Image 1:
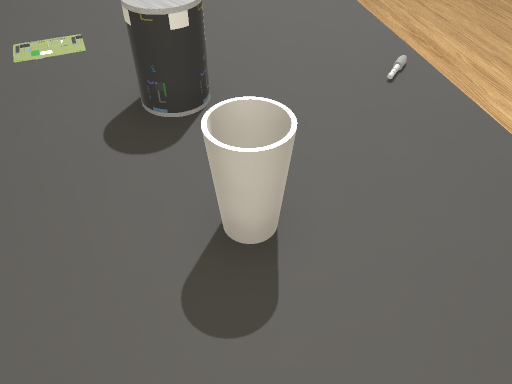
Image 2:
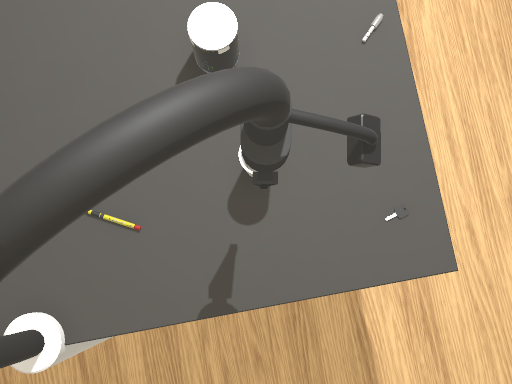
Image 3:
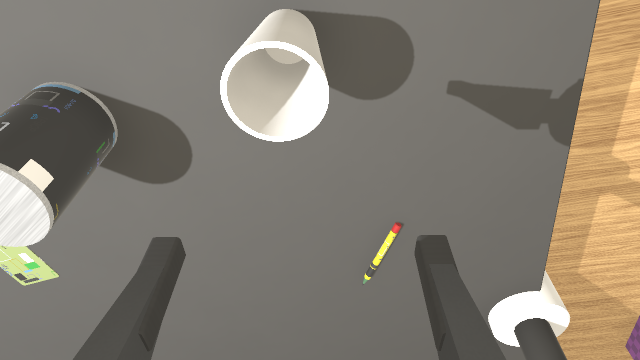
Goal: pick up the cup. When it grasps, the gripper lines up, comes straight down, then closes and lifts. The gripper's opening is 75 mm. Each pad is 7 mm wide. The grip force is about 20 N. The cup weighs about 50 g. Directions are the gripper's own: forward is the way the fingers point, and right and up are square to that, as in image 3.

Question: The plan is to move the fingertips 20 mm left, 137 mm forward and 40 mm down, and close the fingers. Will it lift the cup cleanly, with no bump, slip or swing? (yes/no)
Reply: no
